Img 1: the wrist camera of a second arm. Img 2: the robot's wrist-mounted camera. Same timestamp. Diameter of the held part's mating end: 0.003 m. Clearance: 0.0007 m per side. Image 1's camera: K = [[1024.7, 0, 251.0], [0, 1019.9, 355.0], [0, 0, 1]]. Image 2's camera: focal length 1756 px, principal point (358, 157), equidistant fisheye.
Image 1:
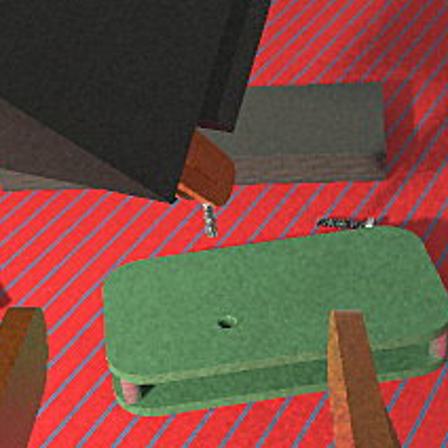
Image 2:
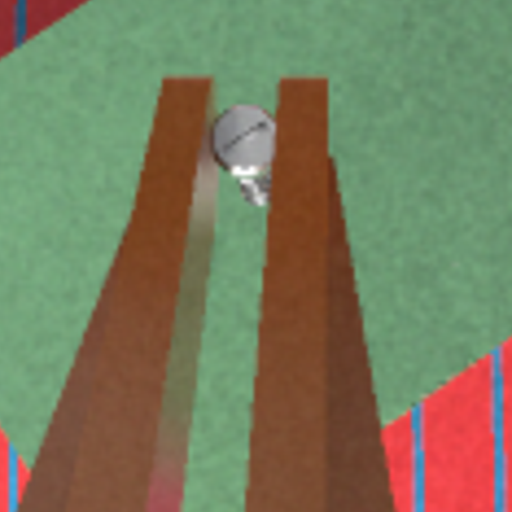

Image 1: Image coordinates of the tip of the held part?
(212, 235)
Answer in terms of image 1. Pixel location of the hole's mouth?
(227, 321)
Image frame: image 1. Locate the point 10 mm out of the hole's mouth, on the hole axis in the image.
(223, 293)
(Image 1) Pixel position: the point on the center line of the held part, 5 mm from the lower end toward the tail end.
(210, 219)
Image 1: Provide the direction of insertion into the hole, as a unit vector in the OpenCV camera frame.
[0.07, 0.76, 0.65]
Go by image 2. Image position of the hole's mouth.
(297, 270)
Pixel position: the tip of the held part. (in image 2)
(257, 190)
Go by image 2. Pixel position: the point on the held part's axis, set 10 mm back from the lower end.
(251, 165)
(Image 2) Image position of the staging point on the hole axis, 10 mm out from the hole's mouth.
(297, 255)
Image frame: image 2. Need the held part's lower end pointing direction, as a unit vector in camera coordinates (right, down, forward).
[-0.01, 0.23, 0.97]
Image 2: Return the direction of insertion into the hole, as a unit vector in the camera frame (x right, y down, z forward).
[-0.03, 0.21, 0.98]
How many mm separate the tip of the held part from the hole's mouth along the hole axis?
27 mm
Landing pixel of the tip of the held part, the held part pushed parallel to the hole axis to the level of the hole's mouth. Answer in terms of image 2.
(263, 240)
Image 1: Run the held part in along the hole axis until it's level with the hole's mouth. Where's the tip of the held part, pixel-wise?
(221, 312)
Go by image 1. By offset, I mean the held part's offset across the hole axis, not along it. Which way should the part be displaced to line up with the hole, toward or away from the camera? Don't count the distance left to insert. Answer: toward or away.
toward
